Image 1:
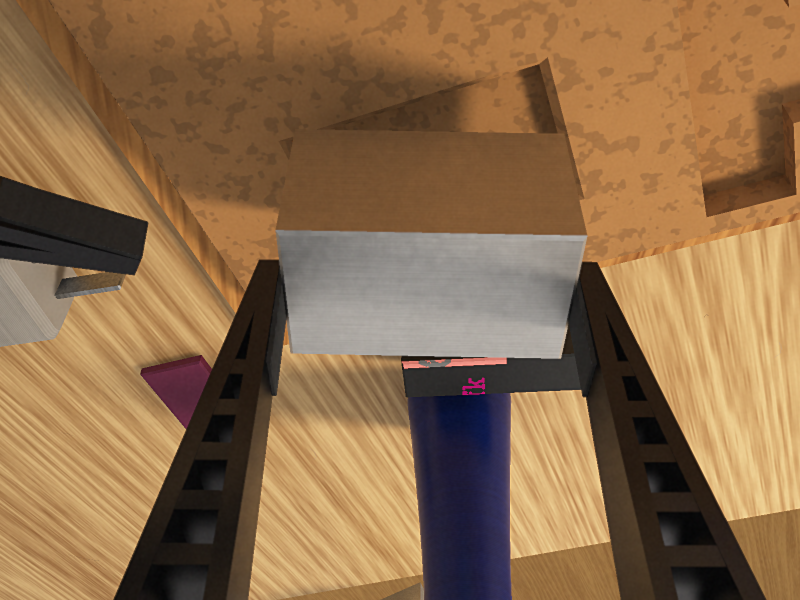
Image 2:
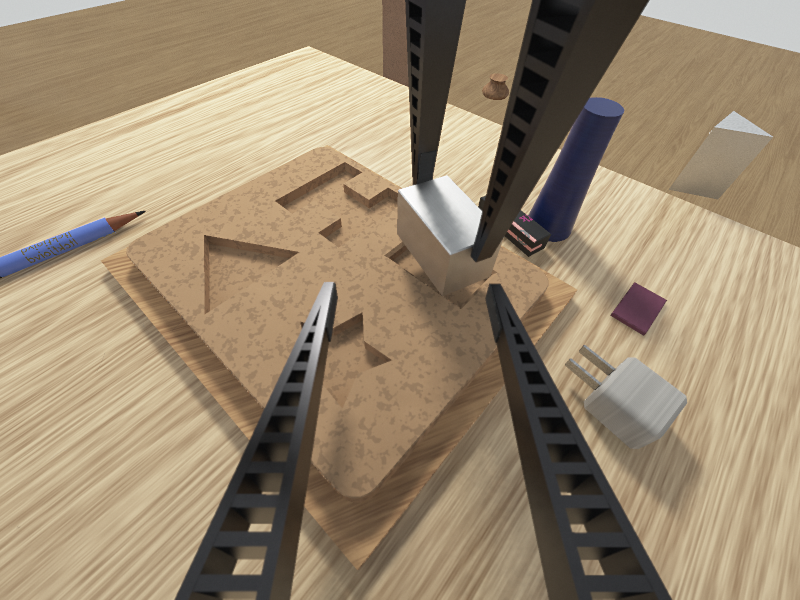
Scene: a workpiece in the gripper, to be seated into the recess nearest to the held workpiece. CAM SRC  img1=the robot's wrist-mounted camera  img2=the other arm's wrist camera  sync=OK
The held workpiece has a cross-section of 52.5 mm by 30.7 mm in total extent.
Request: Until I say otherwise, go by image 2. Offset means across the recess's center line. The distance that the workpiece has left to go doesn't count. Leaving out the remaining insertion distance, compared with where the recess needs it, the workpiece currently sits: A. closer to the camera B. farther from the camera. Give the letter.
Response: A
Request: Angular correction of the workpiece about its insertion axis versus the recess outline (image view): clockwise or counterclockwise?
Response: counterclockwise
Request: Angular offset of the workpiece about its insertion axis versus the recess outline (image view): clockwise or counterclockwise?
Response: clockwise
